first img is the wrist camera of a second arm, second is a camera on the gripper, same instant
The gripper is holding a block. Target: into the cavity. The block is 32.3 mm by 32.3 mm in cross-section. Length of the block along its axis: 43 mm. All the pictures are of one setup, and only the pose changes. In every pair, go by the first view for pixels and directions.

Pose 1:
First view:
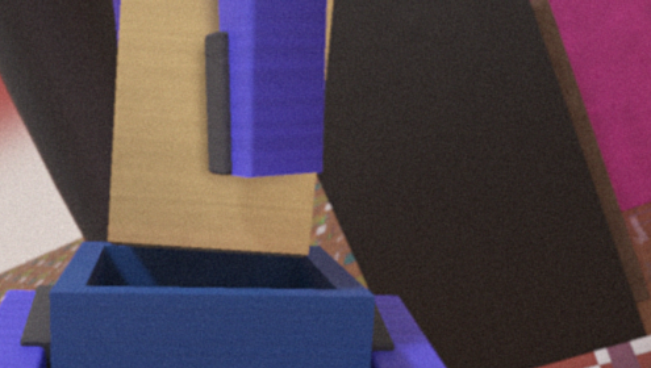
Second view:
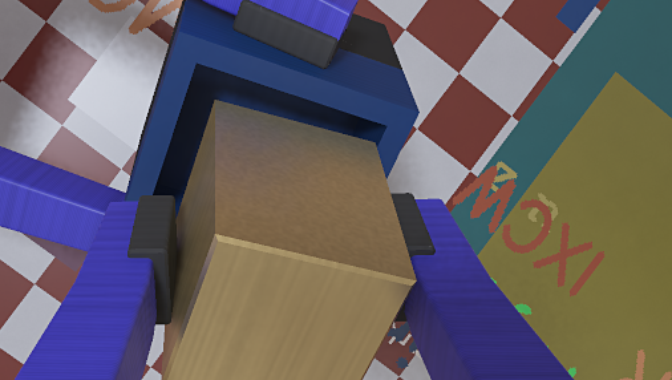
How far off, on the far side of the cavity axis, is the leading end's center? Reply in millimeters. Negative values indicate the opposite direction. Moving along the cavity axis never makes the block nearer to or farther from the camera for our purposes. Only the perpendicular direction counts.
2

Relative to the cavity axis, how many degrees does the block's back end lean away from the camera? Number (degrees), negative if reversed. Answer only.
3

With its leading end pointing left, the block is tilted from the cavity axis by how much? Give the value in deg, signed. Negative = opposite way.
3
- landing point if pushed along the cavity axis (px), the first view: (201, 263)

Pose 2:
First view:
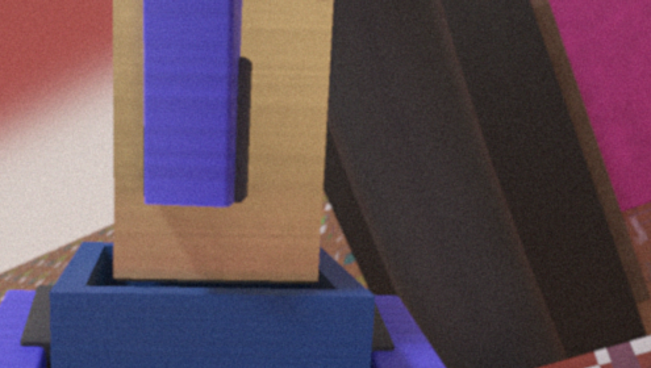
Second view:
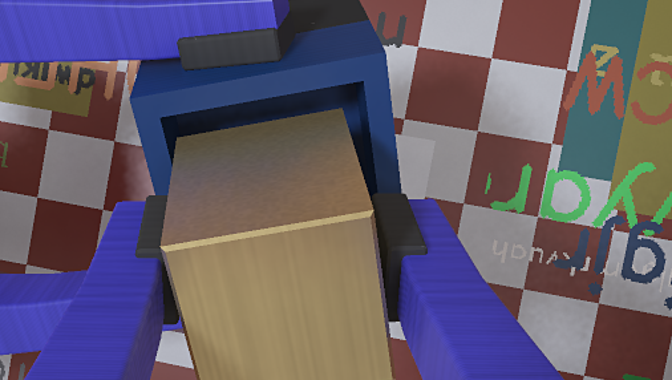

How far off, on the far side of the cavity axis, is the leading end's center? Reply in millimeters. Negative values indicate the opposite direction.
-1

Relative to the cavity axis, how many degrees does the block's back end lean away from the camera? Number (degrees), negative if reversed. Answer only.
0

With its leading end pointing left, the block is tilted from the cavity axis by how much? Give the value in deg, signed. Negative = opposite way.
0
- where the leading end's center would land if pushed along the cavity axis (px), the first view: (211, 266)

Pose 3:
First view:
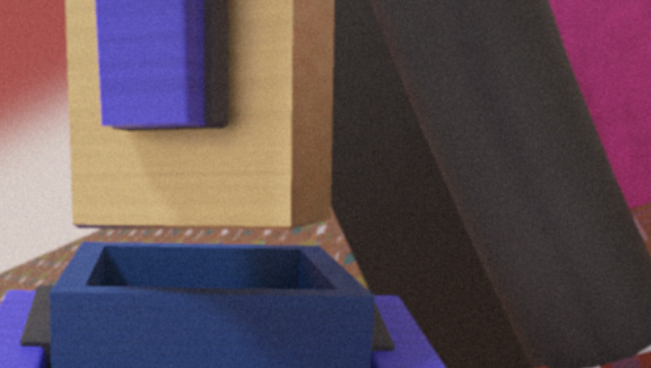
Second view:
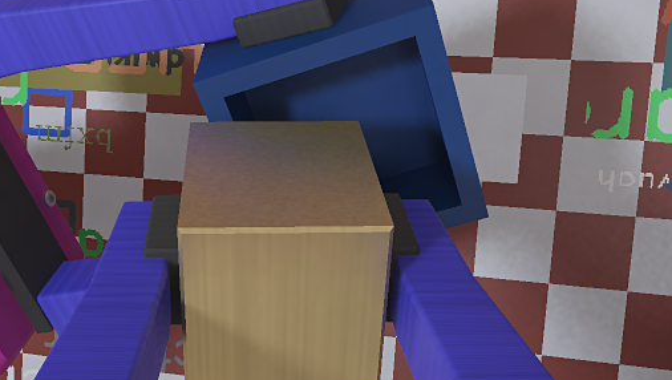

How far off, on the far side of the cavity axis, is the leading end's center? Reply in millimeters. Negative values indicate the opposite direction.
-16

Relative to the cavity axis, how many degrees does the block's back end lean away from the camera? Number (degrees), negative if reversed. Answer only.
5

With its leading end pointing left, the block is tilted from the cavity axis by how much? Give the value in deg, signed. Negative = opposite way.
-2
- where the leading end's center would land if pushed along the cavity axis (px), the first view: (209, 282)
